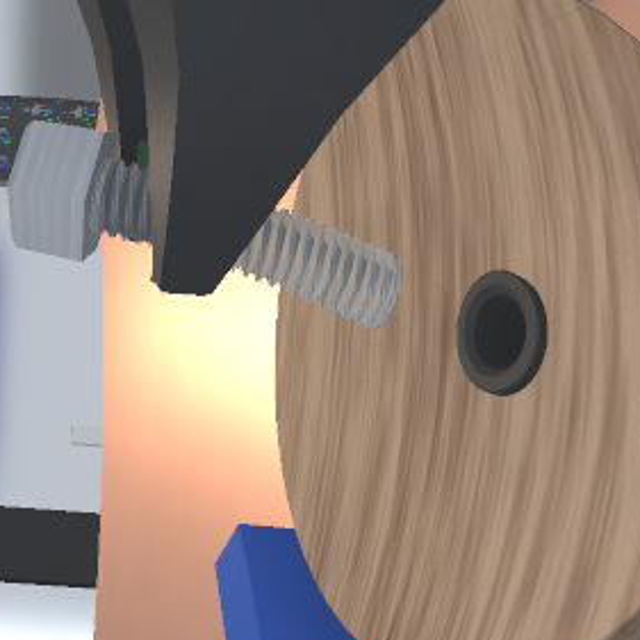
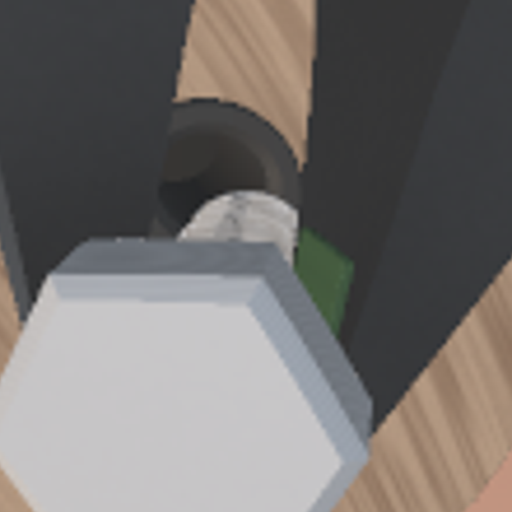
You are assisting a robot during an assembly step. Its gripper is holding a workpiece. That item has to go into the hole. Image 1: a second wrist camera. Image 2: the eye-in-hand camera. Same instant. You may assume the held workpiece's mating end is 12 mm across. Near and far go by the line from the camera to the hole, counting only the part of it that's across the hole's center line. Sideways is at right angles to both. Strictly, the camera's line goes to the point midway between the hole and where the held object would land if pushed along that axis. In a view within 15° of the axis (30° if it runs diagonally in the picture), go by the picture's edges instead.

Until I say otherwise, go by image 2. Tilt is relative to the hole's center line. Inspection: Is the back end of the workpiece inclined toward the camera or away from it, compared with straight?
The back end is inclined 14° toward the camera.
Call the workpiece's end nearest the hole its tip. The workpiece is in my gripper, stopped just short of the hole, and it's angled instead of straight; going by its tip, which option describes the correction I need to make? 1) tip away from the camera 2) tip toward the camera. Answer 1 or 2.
2
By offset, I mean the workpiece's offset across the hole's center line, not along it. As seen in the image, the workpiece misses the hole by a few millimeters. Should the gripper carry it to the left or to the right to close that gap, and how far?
To the right, 1.0 mm
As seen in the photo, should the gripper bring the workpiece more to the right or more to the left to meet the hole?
It should bring it more to the right.
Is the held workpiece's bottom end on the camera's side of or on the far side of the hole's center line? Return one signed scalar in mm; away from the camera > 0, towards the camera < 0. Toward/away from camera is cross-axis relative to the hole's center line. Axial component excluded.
0.1
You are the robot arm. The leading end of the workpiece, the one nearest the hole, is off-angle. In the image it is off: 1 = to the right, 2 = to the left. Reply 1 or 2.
1
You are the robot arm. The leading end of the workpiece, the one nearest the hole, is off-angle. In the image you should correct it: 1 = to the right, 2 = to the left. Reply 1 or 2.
2
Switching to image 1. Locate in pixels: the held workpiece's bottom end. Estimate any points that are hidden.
(385,293)
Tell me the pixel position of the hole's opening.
(494,329)
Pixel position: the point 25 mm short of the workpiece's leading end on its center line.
(220,227)
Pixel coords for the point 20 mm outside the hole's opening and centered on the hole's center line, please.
(404,295)
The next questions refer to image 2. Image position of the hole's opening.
(214,186)
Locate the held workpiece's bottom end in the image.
(253,249)
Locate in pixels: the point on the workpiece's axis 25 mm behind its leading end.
(223,316)
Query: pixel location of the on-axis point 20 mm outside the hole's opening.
(253,234)
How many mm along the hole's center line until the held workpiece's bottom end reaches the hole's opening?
22.9 mm
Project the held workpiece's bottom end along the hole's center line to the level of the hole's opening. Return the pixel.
(208,192)
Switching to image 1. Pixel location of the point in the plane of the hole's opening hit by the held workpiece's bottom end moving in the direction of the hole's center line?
(490,331)
